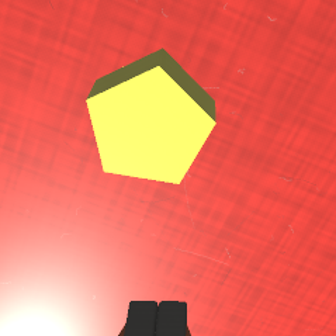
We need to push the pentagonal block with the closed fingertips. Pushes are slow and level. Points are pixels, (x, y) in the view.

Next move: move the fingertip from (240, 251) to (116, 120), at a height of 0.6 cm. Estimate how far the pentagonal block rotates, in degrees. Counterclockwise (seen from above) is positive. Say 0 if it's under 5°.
-38
